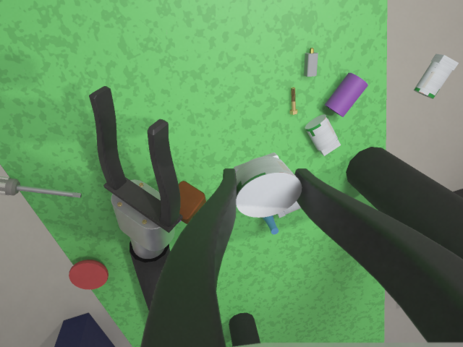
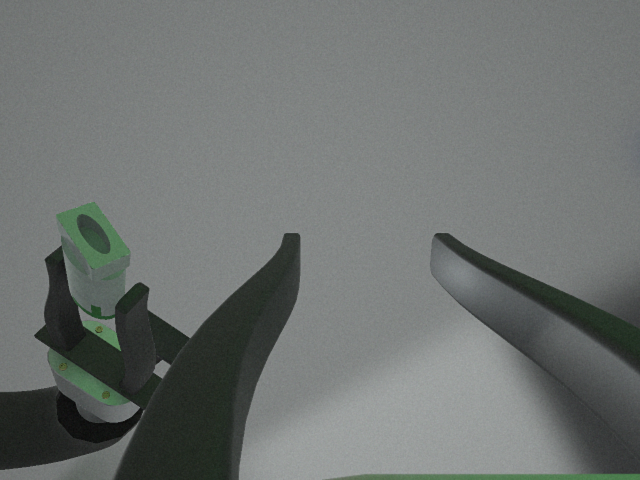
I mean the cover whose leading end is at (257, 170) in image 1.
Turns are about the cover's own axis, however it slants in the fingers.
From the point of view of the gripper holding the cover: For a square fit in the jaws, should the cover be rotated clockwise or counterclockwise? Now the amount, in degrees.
20 degrees clockwise
